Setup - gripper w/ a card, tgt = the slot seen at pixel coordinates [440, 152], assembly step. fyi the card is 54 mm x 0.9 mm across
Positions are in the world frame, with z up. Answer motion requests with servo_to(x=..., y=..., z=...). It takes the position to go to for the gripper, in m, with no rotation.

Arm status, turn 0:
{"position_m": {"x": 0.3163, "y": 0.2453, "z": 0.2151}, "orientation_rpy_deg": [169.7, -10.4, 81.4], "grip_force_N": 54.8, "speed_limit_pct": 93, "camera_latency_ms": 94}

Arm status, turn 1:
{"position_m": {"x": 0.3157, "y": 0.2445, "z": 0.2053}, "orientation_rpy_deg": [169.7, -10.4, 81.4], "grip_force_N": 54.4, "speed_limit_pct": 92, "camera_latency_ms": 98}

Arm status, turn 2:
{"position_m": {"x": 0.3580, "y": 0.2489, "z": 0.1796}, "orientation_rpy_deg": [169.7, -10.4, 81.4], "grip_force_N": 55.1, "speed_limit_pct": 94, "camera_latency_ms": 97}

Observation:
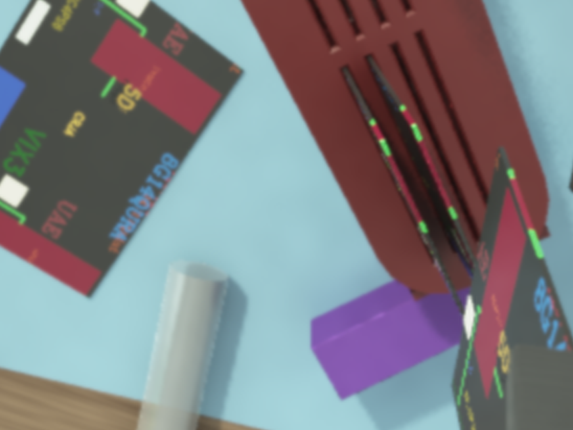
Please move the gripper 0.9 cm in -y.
servo_to(x=0.3580, y=0.2399, z=0.1796)
